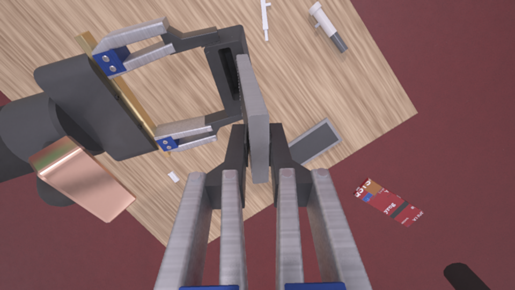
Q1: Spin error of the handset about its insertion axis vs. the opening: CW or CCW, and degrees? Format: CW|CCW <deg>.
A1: CW 10
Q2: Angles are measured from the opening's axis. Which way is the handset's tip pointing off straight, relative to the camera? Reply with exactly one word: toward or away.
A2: away
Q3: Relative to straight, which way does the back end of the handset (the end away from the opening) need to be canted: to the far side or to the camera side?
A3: Far side
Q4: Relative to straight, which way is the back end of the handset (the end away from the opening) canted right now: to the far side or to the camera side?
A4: Camera side
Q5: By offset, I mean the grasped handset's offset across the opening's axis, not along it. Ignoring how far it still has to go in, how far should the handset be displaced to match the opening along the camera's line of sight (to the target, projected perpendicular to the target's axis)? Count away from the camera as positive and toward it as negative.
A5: -2.2 mm
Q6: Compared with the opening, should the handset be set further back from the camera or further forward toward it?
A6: Further forward
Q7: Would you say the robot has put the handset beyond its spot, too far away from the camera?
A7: Yes
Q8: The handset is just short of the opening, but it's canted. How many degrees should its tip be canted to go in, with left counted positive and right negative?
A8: -6°
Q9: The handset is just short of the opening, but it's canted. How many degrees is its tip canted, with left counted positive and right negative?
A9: +6°
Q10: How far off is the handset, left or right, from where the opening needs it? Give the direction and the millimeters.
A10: 11.4 mm right
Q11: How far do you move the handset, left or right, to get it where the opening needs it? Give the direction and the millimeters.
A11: 11.4 mm left
